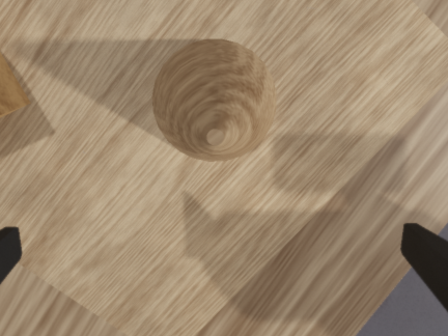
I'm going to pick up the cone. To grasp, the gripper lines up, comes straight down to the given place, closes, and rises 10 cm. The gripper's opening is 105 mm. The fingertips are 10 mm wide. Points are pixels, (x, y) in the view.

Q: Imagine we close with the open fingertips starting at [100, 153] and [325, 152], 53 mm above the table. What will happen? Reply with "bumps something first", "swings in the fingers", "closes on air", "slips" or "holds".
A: slips
